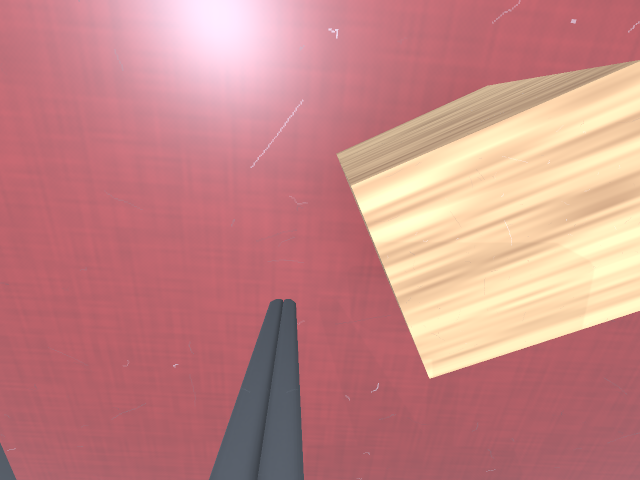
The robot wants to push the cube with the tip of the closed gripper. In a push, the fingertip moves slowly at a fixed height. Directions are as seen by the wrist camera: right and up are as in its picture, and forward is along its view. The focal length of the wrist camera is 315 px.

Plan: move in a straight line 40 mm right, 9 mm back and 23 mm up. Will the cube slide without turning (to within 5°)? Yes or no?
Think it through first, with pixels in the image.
The push goes from (283, 306) to (416, 233).
In the image, it goes mostly right.
The center of mass is at (462, 213). Projected to the push's height, it's at (483, 227).
The push's line passes above the center of mass.
Pushing right, above the center of mass, turns it clockwise.
Answer: No

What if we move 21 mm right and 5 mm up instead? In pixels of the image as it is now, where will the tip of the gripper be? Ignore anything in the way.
(347, 290)

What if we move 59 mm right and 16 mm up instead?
(464, 258)
